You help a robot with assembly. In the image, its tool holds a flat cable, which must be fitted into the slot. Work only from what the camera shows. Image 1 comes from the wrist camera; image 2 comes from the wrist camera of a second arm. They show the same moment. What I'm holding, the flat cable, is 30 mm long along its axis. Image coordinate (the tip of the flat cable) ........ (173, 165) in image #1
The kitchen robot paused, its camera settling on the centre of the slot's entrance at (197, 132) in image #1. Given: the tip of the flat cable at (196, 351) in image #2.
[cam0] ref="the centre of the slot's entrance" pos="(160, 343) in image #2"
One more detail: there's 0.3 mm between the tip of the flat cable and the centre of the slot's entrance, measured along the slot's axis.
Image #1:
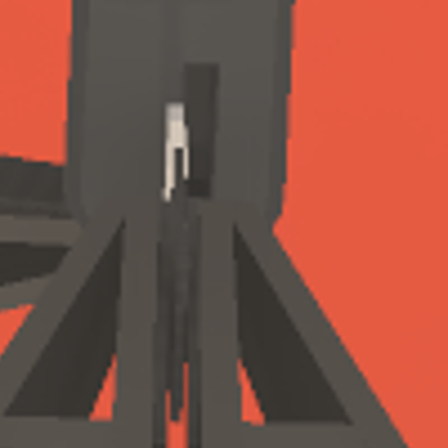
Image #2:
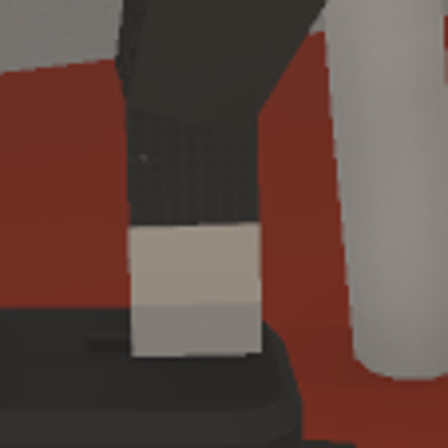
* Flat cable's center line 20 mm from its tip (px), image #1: (177, 271)
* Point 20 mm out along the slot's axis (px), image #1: (200, 241)
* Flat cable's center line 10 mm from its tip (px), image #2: (193, 223)
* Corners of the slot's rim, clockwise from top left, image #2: (89, 335), (229, 335), (232, 351), (89, 351)
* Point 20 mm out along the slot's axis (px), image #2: (162, 89)
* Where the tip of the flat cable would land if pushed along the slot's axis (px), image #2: (196, 355)
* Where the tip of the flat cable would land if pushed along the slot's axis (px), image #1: (173, 163)
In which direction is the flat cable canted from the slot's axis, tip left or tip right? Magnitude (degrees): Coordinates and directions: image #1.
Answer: 1° left
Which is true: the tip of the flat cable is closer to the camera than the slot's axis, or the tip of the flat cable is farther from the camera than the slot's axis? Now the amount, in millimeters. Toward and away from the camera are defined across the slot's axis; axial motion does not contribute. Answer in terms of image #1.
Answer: 2.5 mm farther
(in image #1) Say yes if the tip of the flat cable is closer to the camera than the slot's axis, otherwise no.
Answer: No
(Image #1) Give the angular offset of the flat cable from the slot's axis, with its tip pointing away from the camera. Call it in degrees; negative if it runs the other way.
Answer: 2
